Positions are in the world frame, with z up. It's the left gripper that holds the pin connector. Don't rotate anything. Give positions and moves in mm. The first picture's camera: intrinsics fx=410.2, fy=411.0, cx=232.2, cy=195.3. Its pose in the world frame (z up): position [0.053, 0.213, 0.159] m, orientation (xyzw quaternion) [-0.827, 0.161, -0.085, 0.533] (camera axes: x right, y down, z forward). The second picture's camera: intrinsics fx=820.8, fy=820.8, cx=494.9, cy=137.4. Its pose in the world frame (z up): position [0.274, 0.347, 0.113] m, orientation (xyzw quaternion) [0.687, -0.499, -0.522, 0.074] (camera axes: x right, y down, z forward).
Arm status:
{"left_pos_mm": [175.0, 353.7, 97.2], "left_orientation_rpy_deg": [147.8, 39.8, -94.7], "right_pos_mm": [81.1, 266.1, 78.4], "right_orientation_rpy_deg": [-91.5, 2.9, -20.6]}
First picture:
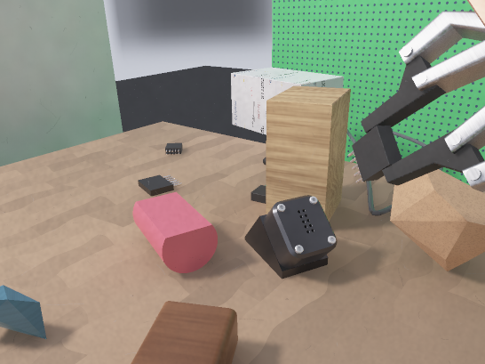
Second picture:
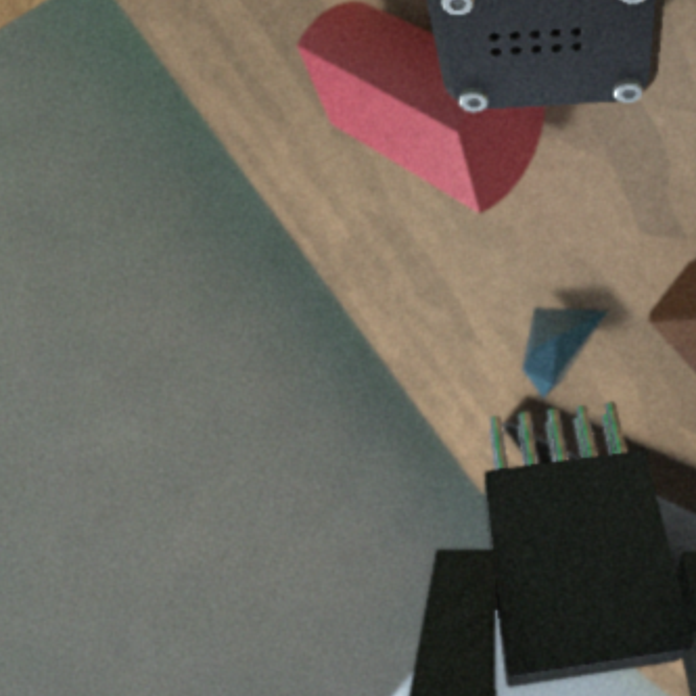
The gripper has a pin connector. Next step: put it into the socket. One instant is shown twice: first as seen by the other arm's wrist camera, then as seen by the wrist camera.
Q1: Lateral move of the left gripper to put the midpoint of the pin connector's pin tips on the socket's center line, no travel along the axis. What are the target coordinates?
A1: [176.0, 353.8, 97.2]
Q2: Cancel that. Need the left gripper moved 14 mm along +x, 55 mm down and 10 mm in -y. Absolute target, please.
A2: [189.0, 343.7, 42.2]
